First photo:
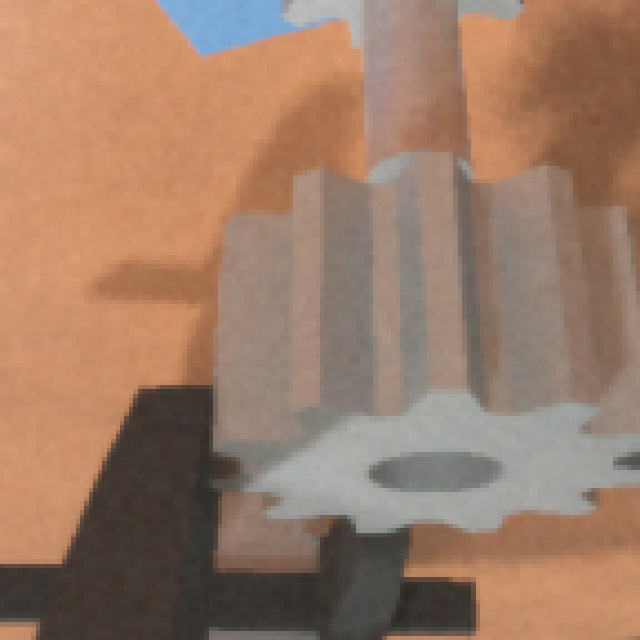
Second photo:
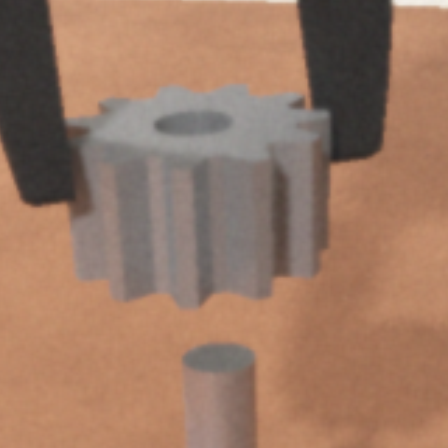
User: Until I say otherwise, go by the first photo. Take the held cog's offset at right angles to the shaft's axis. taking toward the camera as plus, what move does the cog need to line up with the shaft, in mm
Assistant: -7 mm
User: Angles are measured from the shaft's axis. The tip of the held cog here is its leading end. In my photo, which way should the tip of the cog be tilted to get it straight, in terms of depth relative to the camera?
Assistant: Away from the camera
